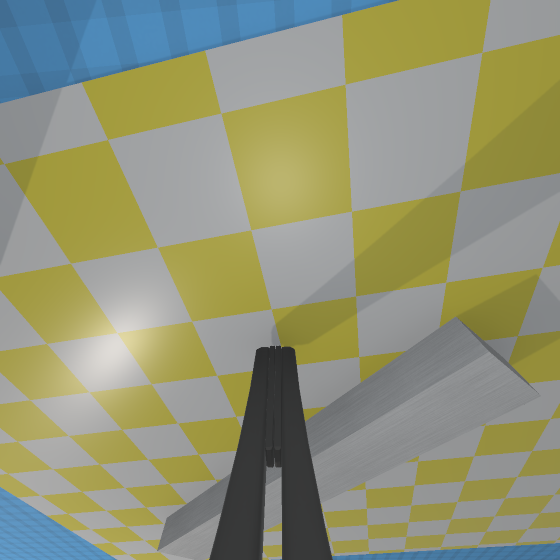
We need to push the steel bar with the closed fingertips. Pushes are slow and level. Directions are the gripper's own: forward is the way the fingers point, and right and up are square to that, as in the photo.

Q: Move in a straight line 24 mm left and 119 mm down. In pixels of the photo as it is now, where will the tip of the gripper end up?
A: (242, 499)

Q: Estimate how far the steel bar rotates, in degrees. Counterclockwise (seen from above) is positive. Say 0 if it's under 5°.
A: 10
